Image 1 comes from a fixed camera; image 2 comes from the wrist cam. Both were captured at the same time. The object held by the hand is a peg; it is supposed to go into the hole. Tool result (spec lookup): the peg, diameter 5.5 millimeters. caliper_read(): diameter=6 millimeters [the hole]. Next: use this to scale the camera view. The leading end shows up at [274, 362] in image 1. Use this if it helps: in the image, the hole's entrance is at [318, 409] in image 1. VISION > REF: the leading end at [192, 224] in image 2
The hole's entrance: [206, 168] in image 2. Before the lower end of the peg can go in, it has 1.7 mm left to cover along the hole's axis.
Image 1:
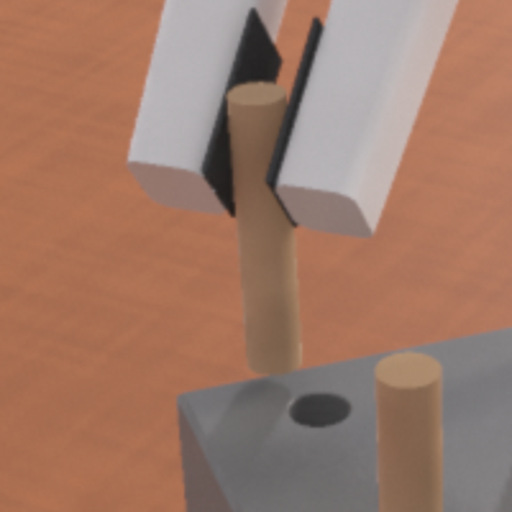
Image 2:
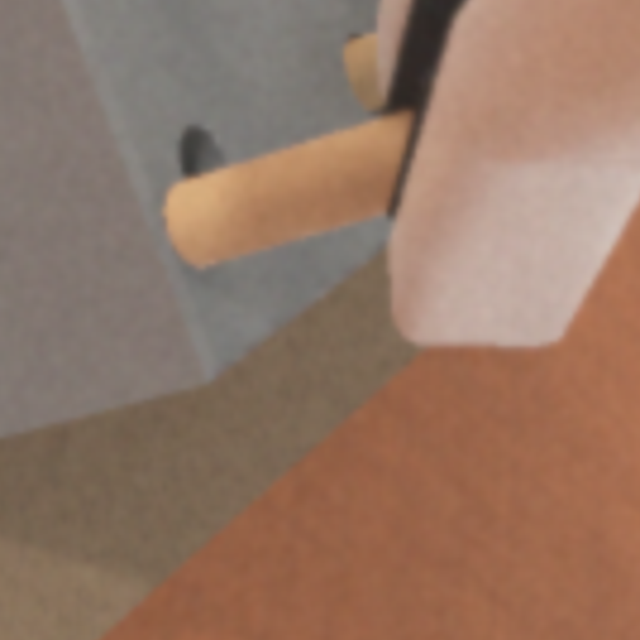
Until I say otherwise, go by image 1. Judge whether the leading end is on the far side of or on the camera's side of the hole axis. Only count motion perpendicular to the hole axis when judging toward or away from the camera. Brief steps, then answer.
Image 1: leading end at [274, 362], hole at [318, 409]
Image 2: leading end at [192, 224], hole at [206, 168]
Let g be the gap along the axis, d the offset away from image 1's camera, and s the offset to the right in image 1
s ≈ -4.1 mm
In image 1 it looks 4.8 mm out along the axis: 0.84 g + 0.55 d + 0.01 s = 4.8
In image 2 it looks -1.9 mm out along the axis: 0.86 g - 0.5 d + 0.08 s = -1.9
Solving: g = 1.7 mm, d = 6.1 mm
So: Far side

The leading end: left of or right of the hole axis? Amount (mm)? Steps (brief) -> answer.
Leading end at [274, 362], hole at [318, 409]
Gap along the axis ≈ 1.7 mm
Pushed straight in, it lands at [275, 376]
Its miss has a component of 41.7 px left
Scale that way ≈ 10.23 px/mm
Offset = 41.7 / 10.23 = 4.1 mm
So: Left, 4.1 mm

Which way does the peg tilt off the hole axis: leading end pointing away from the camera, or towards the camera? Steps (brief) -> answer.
If it were straight, the peg would be seen about 58° from end-on
It's seen about 61° from end-on
Its rear end leans 61 - 58 = 3° away from the camera, so its leading end points towards the camera
So: Towards

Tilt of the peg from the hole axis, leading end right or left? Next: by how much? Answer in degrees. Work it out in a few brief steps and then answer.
Leading end at [274, 362]
20 mm back along its center line: [262, 175]
If it were straight, that would be at [263, 181]
The difference has a component of 1.6 px left
At about 10.65 px/mm, that's 1.6 / 10.65 = 0.2 mm
Its rear end leans asin(0.2 / 20) = 1° that way, so its leading end points right
So: Right, 1°
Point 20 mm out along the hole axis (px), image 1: [310, 227]
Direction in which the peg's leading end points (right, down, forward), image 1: [0.05, 0.86, 0.50]
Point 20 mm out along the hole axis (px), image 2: [470, 84]
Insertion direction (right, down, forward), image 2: [-0.81, 0.27, 0.52]
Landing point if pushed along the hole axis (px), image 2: [170, 231]
